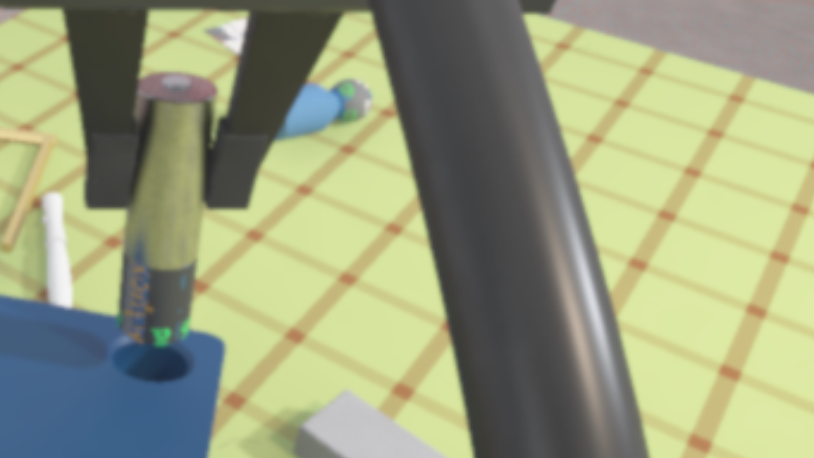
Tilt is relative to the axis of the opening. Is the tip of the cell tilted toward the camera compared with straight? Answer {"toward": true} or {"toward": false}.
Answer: {"toward": false}
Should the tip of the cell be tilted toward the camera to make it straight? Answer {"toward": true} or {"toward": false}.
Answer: {"toward": true}
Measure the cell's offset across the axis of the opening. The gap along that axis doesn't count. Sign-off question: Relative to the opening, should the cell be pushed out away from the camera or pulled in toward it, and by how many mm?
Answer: Out away from the camera, 3.1 mm
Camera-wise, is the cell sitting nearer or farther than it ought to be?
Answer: nearer
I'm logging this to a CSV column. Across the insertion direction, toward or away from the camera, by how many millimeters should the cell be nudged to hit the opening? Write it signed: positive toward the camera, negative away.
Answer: -3.1
